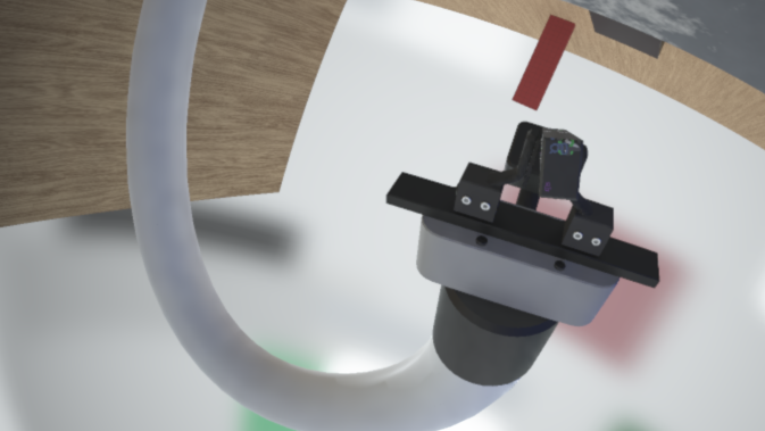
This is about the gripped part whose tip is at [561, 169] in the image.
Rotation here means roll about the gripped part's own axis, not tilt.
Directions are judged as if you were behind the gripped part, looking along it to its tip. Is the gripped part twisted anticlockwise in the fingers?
no
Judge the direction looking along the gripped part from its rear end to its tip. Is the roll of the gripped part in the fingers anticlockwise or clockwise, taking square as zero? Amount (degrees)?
clockwise, 13 deg
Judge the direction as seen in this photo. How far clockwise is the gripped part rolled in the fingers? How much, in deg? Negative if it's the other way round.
-13
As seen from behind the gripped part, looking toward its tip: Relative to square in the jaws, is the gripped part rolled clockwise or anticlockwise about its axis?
clockwise
